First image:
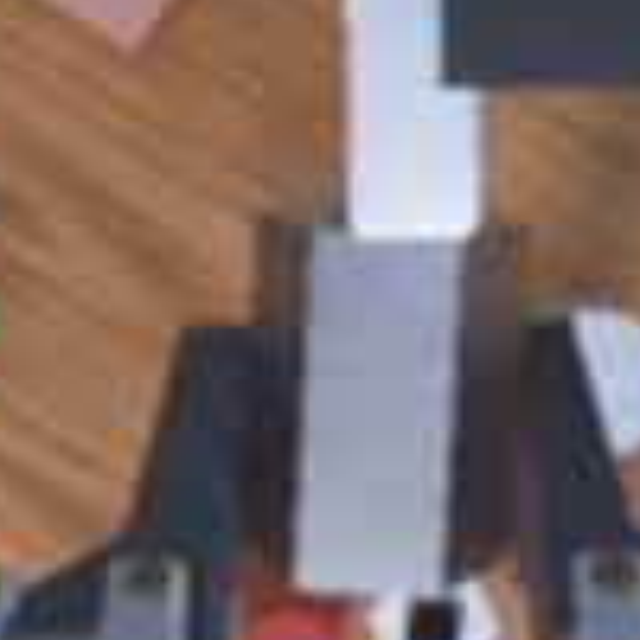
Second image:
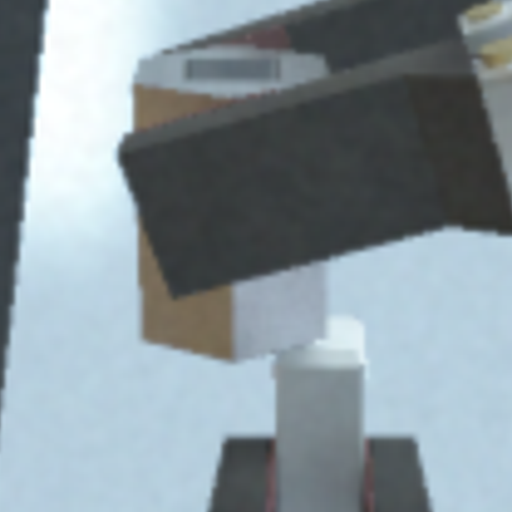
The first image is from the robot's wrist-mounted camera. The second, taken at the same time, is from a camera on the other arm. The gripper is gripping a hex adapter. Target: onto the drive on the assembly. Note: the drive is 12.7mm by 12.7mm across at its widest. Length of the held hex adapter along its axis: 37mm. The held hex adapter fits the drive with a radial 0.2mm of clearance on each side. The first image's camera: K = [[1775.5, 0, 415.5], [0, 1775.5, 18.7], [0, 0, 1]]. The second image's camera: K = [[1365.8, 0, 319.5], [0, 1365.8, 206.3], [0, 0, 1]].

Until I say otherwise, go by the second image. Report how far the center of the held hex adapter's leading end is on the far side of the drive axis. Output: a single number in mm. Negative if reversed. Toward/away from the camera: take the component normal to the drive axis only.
+2.4
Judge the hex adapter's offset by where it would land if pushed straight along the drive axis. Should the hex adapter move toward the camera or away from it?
toward
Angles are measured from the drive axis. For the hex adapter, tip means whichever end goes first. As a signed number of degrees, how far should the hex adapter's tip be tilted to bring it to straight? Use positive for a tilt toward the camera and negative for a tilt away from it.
-4°
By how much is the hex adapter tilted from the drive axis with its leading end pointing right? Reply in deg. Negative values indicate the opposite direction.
-1
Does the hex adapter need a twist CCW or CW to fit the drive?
It needs a 3° twist CW.
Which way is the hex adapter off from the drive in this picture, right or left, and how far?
Left, 12.1 mm
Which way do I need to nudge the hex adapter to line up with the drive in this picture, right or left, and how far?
Right, 12.1 mm
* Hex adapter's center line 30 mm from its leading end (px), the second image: (232, 117)
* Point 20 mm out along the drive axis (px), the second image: (320, 202)
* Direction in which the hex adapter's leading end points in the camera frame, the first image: [0.06, -1.00, -0.07]
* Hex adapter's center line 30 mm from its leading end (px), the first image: (377, 488)
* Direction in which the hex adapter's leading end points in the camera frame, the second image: [-0.01, 0.94, 0.33]
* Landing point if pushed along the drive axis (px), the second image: (235, 326)
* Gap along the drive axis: 1.0 mm
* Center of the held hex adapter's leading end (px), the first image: (392, 214)
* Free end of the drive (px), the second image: (320, 332)
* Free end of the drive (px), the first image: (413, 227)
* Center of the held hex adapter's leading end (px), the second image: (234, 319)
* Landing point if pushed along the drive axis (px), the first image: (392, 205)
